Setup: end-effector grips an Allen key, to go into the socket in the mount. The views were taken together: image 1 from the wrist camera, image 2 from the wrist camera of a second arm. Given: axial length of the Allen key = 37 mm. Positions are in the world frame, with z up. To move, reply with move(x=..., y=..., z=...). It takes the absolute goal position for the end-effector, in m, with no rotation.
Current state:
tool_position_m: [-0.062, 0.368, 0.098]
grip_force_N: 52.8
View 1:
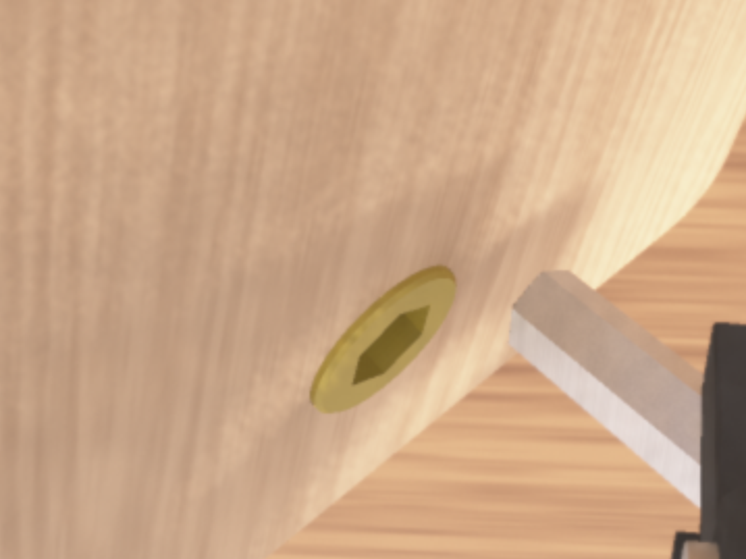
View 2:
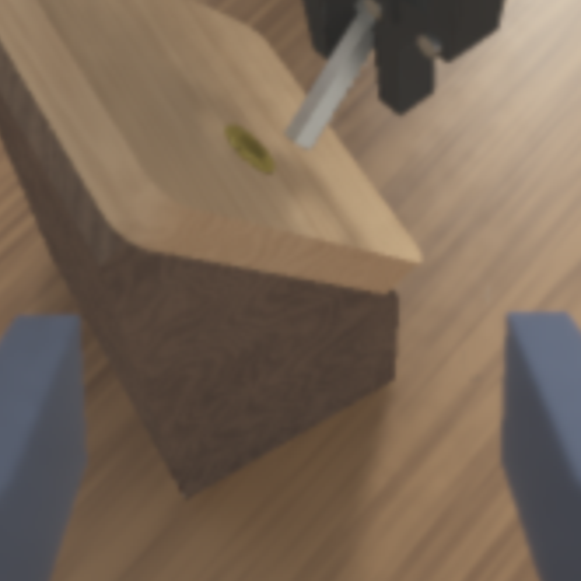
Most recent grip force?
52.8 N
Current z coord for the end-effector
0.098
